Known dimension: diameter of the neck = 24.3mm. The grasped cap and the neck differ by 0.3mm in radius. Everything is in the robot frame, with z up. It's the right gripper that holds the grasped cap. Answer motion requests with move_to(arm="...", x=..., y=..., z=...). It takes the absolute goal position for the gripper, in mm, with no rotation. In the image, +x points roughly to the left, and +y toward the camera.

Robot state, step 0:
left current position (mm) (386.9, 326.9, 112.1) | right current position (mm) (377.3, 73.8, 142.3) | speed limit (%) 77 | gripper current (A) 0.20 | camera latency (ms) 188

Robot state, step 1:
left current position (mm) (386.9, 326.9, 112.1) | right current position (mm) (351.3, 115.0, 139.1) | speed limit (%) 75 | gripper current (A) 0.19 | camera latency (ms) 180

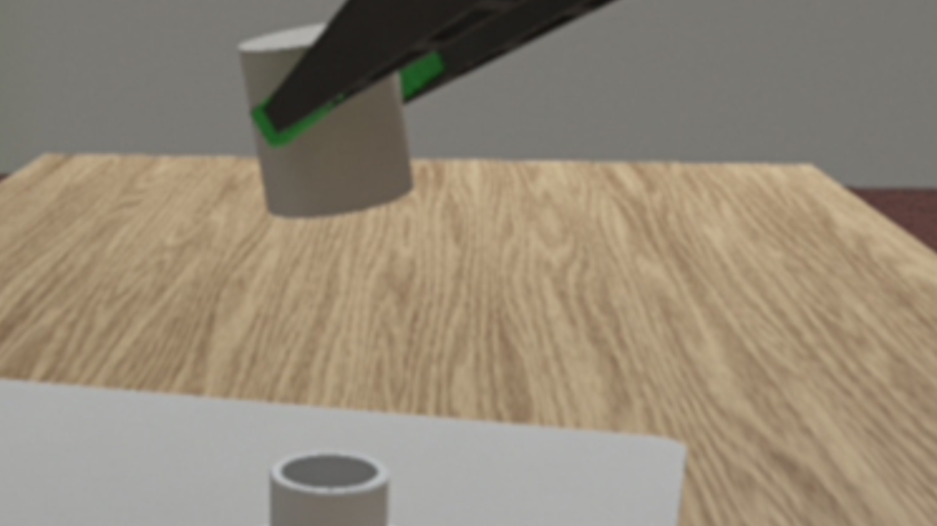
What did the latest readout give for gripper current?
0.19 A
